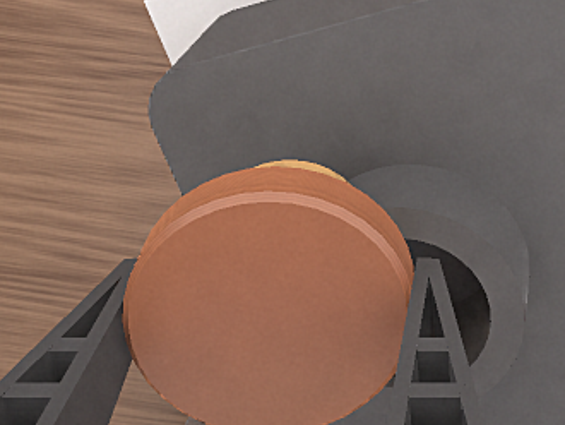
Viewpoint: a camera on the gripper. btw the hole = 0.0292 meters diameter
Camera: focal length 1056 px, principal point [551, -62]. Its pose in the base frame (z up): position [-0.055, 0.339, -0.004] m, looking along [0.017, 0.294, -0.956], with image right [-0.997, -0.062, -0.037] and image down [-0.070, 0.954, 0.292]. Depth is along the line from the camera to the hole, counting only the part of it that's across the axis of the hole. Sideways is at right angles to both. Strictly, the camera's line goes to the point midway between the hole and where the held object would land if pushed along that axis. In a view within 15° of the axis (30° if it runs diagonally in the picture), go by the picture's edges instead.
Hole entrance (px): [402, 315]
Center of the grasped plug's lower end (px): [290, 230]
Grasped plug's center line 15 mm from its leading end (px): [277, 287]
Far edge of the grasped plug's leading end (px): [268, 294]
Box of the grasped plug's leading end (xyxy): [209, 160, 369, 297]
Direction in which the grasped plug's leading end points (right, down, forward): [-0.11, -0.29, 0.95]
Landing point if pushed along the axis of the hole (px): [293, 223]
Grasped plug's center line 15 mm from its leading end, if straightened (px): [262, 287]
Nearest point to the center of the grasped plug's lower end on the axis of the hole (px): [400, 323]
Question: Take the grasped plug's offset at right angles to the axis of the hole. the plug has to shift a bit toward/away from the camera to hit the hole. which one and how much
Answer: away, 9.9 mm
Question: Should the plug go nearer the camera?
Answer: No
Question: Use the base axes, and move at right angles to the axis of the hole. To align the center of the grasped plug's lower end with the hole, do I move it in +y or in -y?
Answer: +y
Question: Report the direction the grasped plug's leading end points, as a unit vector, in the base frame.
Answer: [0.15, 0.01, -0.99]
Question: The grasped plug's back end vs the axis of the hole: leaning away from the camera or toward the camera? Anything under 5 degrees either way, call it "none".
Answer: none
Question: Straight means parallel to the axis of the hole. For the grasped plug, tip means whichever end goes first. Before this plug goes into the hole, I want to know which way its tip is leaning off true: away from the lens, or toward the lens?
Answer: Away from the lens
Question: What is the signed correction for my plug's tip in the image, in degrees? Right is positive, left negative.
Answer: 8°
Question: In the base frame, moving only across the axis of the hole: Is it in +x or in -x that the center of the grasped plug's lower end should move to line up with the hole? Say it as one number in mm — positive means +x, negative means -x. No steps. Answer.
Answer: -17.9
